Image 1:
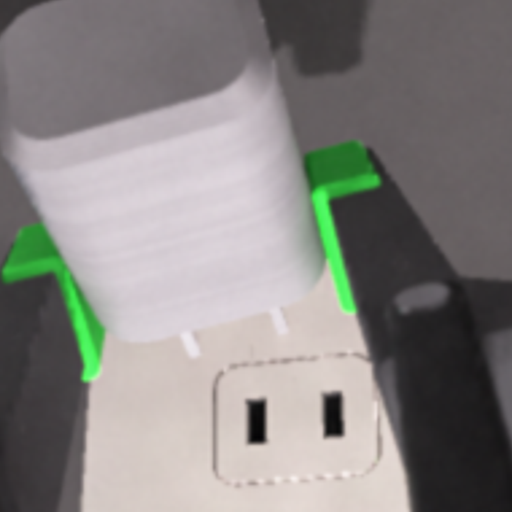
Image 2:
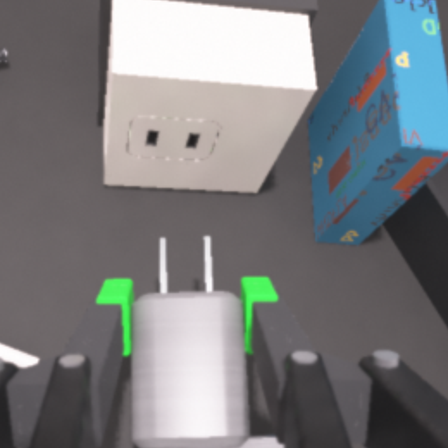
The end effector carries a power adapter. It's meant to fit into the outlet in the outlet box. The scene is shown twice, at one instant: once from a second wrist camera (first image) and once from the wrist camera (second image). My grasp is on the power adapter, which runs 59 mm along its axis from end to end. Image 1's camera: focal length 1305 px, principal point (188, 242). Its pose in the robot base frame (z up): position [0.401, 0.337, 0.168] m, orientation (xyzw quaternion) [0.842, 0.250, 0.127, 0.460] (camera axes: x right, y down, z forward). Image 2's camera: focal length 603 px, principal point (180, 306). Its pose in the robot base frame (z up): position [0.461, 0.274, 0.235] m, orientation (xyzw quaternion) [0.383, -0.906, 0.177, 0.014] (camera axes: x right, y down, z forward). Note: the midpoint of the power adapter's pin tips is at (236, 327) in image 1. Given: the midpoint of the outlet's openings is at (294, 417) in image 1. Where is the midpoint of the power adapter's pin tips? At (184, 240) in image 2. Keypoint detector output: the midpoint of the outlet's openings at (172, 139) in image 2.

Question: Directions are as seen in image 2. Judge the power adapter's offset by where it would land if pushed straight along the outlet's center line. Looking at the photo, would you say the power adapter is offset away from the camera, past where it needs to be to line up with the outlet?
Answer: No

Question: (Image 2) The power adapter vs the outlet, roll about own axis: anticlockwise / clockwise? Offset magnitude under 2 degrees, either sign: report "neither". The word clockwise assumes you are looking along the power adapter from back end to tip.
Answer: anticlockwise

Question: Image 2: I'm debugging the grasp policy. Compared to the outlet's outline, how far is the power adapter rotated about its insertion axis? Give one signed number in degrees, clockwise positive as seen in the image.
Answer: -10°

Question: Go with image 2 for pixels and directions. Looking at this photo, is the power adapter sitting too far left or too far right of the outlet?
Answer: It's sitting too far right.

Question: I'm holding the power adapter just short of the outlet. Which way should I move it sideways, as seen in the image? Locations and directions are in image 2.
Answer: Left.

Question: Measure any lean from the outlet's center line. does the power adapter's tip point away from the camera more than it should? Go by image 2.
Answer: no

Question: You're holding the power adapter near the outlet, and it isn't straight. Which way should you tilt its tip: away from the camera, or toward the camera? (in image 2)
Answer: away
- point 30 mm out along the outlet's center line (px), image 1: (259, 330)
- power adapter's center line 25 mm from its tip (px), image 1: (195, 227)
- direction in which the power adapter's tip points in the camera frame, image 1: [0.24, 0.56, 0.79]
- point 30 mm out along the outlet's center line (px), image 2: (175, 227)
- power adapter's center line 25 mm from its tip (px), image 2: (187, 324)
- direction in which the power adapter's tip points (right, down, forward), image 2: [-0.03, -0.96, 0.28]
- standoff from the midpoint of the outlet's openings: 35.0 mm
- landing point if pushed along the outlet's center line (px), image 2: (181, 136)
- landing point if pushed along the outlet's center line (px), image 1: (280, 430)

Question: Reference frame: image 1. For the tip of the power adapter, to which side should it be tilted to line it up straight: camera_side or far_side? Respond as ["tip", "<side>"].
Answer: ["tip", "far_side"]

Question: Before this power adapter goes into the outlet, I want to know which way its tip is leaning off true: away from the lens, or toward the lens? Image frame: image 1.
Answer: Toward the lens
